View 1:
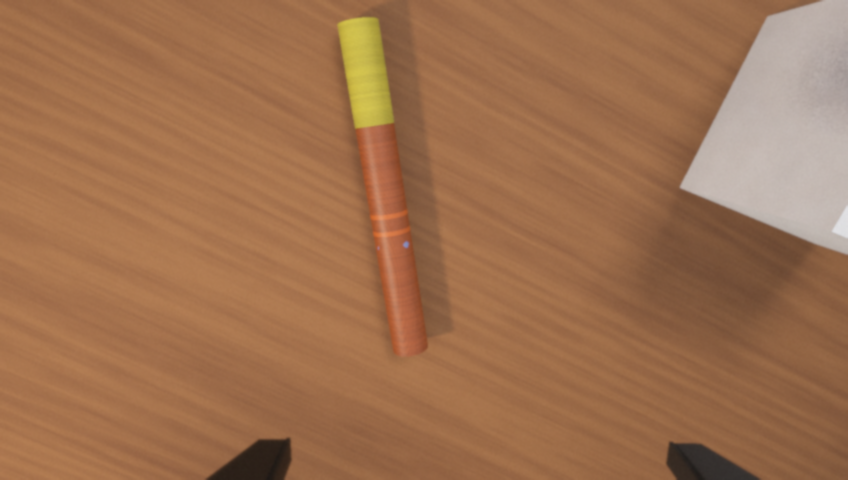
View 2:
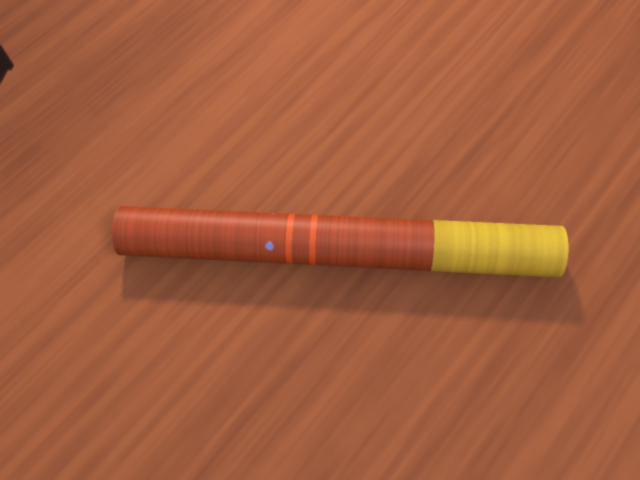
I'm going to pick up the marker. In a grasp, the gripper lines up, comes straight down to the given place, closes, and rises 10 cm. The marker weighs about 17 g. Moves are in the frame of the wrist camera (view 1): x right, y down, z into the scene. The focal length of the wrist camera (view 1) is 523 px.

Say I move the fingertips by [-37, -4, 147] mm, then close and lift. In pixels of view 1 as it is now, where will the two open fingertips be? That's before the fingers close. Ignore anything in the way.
[291, 307] and [431, 309]

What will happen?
It's held firmly, and lifts cleanly.

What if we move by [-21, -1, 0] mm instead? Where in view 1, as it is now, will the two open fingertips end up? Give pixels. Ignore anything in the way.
[167, 442] and [542, 446]

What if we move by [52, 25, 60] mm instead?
[530, 452] and [754, 454]

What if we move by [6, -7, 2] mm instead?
[330, 404] and [696, 407]

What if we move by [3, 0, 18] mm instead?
[327, 413] and [637, 416]
